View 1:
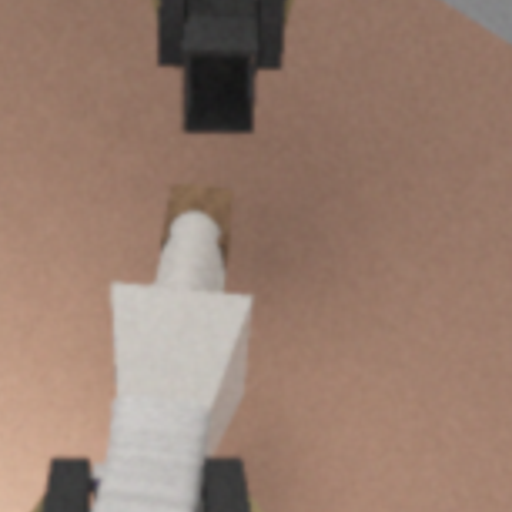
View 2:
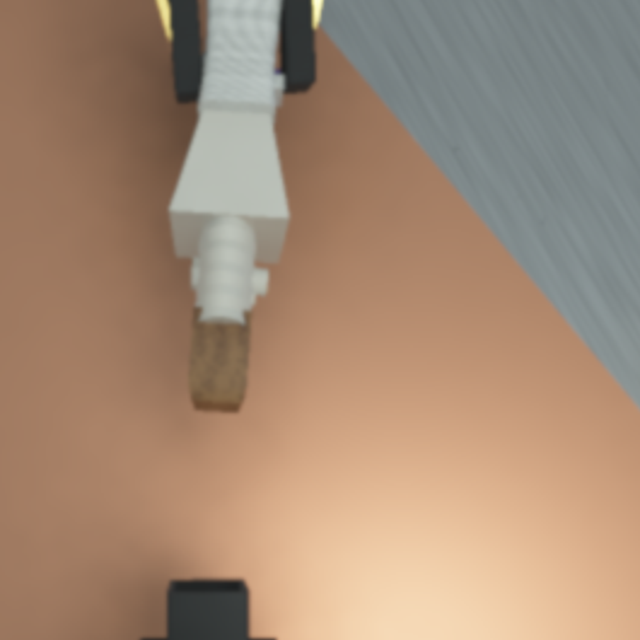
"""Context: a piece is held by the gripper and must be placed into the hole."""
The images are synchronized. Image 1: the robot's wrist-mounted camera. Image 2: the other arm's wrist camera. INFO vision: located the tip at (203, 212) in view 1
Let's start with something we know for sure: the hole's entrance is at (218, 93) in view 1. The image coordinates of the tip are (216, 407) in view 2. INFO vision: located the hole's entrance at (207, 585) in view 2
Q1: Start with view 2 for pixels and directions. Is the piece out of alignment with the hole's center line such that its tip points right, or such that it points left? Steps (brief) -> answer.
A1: Tip at (216, 407)
50 mm back along its center line: (232, 175)
If it were straight, that would be at (214, 167)
The difference has a component of 18.1 px right
At about 4.69 px/mm, that's 18.1 / 4.69 = 3.9 mm
Its back end leans asin(3.9 / 50) = 4° that way, so its tip points left
So: left
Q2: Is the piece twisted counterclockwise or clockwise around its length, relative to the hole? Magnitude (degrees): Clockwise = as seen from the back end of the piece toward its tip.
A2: 1° clockwise
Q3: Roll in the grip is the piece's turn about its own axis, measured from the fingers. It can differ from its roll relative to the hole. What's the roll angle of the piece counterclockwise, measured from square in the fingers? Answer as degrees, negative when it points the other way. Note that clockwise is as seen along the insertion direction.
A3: 1
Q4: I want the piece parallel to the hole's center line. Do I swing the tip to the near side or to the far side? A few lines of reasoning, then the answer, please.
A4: If it were straight, the piece would be seen about 96° from end-on
It's seen about 99° from end-on
Its back end leans 99 - 96 = 3° to the far side, so its tip points to the near side
So: far side
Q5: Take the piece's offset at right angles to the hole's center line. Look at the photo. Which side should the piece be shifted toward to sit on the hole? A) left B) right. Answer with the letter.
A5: A
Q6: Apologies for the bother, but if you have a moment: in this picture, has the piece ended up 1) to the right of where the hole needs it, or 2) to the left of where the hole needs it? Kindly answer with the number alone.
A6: 1
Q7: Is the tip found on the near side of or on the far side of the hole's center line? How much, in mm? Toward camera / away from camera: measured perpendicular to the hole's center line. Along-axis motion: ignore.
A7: 5.9 mm to the far side
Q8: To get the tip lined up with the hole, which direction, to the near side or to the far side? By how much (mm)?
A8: 5.9 mm to the near side
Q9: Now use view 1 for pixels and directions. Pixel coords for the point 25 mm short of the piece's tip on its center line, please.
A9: (188, 297)
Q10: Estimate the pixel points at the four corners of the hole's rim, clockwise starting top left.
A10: (187, 54), (252, 55), (248, 130), (186, 128)
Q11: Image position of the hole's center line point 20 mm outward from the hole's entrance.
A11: (216, 140)
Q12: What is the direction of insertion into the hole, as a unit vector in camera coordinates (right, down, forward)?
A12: [0.07, -0.66, 0.75]
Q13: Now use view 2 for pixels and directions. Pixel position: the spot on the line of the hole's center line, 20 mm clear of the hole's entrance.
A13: (206, 490)
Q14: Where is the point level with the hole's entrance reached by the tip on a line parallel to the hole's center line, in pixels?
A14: (217, 581)
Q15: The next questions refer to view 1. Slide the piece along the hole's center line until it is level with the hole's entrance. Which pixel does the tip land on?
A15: (208, 115)
